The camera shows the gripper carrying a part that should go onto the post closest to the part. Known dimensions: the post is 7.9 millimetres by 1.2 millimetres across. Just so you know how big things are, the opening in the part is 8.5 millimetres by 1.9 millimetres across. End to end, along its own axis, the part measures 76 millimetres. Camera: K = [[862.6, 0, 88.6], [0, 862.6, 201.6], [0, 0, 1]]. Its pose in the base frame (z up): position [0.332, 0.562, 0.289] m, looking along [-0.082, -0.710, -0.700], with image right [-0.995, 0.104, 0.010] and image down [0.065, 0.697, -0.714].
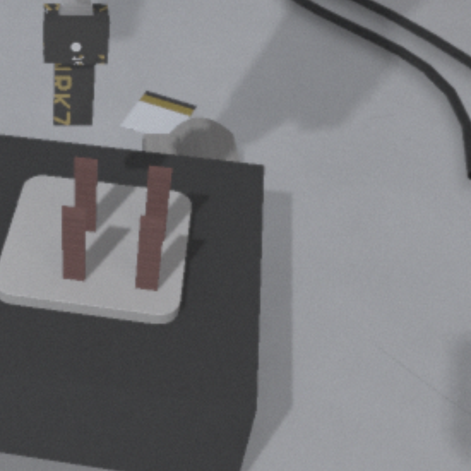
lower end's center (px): [72, 121]
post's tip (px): [86, 159]
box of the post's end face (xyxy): [74, 156, 97, 161]
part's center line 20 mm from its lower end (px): [74, 68]
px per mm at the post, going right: 2.9
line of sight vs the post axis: 48.4 degrees
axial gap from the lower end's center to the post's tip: 15.3 mm
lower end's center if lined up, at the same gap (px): [86, 124]
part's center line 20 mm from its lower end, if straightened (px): [72, 71]
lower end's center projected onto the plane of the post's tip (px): [72, 156]

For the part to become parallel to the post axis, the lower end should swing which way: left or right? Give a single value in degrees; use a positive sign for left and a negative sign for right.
-1.6

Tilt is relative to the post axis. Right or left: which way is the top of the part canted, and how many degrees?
Right, 1.6 degrees

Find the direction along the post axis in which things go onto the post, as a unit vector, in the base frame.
[0.00, 0.00, -1.00]

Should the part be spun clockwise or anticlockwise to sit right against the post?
clockwise

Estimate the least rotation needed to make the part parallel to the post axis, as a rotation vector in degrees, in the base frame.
[-5, 2, 0]

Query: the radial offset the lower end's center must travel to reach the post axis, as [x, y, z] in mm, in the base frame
[-4.3, 2.1, 0.0]

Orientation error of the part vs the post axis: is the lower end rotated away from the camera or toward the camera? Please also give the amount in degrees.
5.5 degrees toward

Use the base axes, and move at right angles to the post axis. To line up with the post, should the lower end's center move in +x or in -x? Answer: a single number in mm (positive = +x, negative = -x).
-4.3

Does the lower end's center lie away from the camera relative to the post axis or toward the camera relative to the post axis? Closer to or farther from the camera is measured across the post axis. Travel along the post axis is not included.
away

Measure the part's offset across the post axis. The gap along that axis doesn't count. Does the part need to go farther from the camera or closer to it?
Closer to the camera, by 1.7 mm.
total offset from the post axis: 4.8 mm
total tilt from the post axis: 5.7 degrees
